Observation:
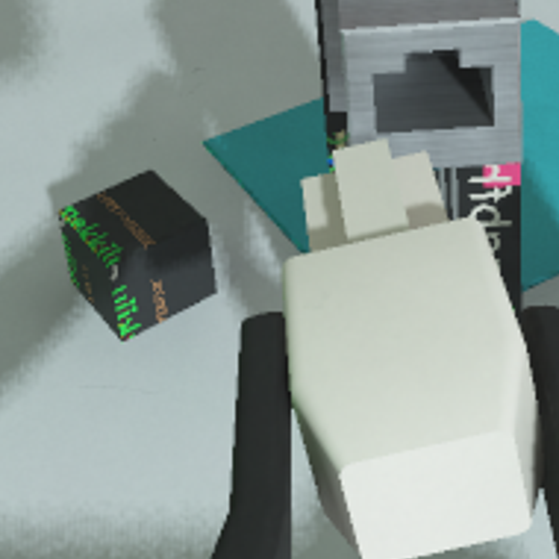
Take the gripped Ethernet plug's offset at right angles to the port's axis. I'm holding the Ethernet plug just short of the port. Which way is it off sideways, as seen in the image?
Left.
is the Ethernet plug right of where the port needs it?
no
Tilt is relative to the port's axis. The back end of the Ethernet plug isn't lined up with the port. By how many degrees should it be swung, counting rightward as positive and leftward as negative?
-4°
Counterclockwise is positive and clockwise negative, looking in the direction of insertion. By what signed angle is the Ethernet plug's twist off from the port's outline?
+8°
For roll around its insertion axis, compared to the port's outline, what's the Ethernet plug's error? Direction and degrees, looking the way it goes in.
Counterclockwise 8°
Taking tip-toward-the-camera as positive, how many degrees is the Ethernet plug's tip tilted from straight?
-3 degrees
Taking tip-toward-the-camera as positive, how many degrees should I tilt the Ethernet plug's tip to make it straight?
3 degrees
